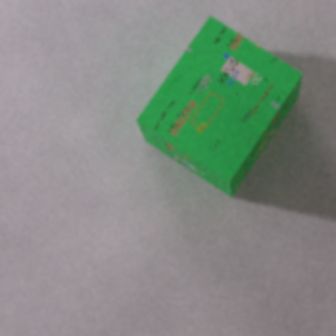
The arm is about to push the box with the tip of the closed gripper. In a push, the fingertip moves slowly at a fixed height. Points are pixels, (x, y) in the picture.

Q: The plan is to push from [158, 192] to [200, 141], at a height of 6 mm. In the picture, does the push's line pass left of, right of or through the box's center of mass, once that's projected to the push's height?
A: Through it

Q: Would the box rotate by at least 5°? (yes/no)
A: no
